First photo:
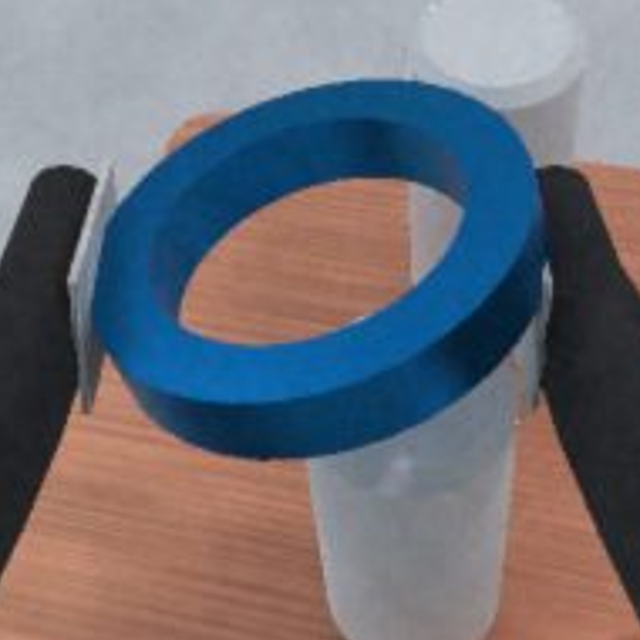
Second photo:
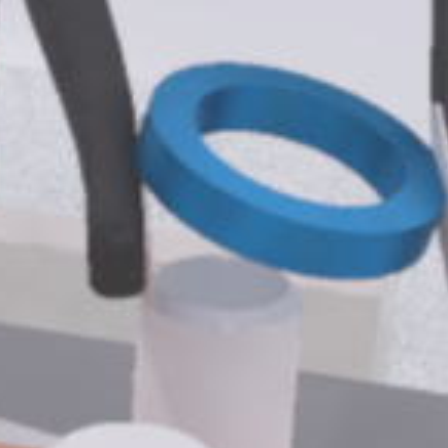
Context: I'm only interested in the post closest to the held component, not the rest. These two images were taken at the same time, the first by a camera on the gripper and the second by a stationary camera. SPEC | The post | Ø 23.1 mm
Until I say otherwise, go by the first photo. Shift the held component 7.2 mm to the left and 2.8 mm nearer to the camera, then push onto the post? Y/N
No. That move goes the wrong way. Tilt the held component's tail end 12° to the right and 10° nearer to the camera, pivoting on its leading end. Move the held component 7.2 mm to the right and 2.8 mm nearer to the camera. Then guide it straight on.
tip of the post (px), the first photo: (407, 387)
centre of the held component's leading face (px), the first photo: (327, 282)
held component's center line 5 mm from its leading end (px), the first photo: (312, 244)
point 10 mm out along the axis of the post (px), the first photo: (406, 332)
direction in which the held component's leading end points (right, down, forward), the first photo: [0.29, 0.71, 0.65]
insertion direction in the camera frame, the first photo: [0.07, 0.61, 0.79]
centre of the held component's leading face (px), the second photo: (283, 191)
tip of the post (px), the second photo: (222, 281)
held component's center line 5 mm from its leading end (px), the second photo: (294, 160)
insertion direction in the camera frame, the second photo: [-0.08, 0.92, 0.39]
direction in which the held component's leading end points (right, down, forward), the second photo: [-0.30, 0.81, 0.50]
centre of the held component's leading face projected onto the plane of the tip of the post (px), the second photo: (275, 290)
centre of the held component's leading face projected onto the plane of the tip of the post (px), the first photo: (336, 368)
